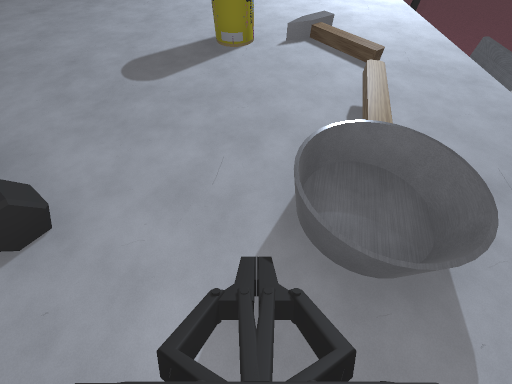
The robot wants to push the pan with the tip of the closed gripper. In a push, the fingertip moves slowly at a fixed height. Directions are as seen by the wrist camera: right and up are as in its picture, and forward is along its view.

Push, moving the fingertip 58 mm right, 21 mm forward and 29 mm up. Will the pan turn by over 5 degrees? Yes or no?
No
